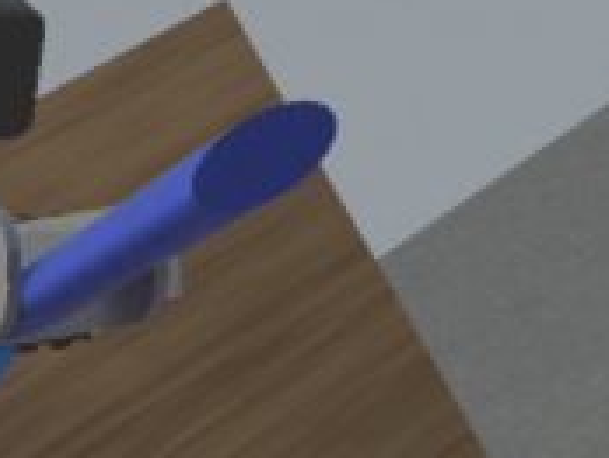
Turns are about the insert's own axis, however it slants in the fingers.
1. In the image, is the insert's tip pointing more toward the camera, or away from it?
toward

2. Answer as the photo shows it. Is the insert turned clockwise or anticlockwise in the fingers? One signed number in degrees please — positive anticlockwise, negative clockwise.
+28.5
